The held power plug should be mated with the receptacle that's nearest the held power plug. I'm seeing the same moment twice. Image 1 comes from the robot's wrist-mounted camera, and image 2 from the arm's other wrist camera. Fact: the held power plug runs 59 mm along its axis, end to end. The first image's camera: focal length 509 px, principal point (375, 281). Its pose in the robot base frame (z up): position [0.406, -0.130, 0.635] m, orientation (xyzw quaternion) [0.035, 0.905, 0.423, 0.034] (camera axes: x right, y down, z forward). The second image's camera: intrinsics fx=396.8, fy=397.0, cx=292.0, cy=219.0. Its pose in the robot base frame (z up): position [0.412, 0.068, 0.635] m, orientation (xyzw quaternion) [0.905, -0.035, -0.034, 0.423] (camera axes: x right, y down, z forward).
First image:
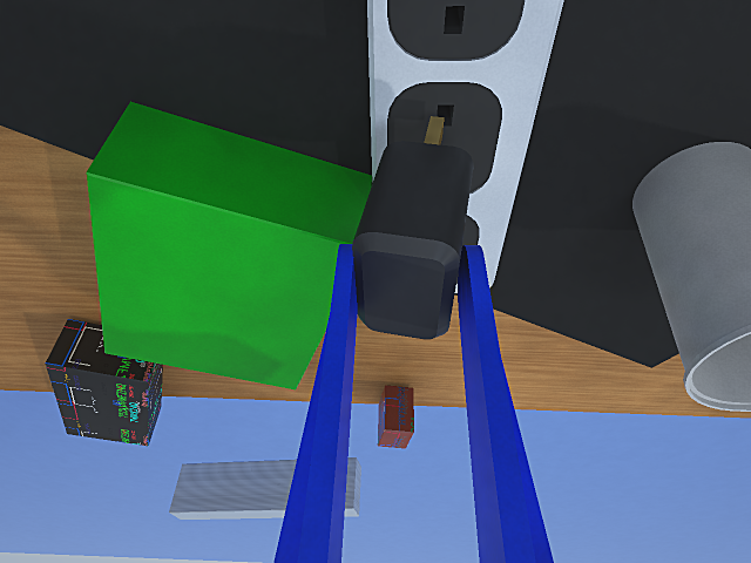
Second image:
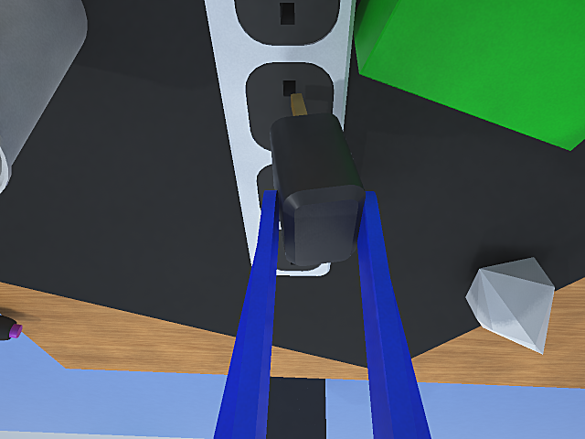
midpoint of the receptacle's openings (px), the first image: (441, 145)

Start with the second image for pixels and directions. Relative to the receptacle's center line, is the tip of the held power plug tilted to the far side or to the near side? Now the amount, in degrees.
0°
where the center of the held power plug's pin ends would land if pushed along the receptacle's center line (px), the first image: (433, 143)

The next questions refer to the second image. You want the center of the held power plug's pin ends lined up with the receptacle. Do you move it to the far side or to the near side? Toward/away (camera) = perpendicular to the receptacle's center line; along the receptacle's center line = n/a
near side

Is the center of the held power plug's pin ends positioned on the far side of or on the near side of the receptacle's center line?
far side
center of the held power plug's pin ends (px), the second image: (296, 123)

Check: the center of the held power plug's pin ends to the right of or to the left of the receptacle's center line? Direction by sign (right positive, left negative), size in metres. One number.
0.0029

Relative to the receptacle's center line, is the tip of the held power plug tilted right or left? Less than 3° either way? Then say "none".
left
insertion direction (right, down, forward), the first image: [0.03, -0.77, 0.64]
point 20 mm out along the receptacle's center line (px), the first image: (445, 185)

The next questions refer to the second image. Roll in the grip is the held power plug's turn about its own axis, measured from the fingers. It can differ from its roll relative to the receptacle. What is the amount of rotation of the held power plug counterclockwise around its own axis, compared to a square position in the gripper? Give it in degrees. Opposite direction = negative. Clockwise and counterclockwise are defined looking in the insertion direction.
0
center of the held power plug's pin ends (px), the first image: (434, 155)
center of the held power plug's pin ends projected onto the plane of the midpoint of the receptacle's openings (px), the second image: (296, 113)
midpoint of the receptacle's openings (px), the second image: (290, 112)
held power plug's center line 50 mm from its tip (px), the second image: (319, 215)

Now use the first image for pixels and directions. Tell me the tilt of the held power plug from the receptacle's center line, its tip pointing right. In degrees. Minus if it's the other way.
10
